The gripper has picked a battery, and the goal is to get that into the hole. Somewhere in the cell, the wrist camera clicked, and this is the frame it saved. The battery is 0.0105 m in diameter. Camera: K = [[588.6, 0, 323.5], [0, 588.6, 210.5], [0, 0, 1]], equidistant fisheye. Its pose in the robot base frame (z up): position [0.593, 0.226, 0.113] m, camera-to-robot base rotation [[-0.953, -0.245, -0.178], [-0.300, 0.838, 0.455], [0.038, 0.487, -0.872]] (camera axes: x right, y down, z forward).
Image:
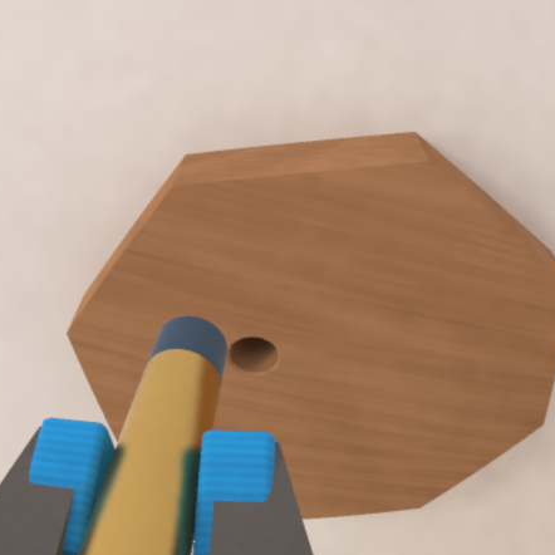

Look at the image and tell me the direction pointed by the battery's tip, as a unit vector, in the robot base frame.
[-0.05, 0.15, -0.99]

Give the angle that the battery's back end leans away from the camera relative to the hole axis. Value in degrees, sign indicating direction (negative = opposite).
-8.8

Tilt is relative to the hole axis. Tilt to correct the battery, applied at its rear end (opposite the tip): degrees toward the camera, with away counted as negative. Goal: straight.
-8.8°

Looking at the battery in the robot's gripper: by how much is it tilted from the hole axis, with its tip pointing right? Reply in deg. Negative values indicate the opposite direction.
1.8

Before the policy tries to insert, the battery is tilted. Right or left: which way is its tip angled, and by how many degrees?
Right, 1.8 degrees

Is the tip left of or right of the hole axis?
left

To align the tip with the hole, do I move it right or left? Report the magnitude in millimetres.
right, 11 mm

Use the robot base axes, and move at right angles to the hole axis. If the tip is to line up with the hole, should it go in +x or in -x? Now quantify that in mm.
-x, 15 mm

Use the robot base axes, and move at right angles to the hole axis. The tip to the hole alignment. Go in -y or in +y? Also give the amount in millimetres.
+y, 31 mm

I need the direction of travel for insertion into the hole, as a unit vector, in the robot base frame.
[0.00, 0.00, -1.00]

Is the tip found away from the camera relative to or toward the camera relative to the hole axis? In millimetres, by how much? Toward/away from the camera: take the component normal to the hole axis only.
toward, 33 mm

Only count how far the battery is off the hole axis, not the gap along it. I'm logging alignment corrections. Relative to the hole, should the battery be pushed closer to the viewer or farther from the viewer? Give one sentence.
It should be pushed farther from the viewer.

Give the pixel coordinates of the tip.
(192, 345)

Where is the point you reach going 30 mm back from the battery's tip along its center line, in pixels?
(151, 495)

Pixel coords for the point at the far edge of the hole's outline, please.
(251, 373)

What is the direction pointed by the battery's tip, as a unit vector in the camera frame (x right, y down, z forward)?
[-0.04, -0.34, 0.94]

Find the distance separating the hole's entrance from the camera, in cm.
13.5 cm

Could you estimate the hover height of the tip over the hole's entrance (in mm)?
34 mm

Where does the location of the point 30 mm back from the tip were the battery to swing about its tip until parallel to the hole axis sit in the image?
(160, 520)

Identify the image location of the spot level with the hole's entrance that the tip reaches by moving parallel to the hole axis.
(217, 227)

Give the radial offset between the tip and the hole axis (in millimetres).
35 mm
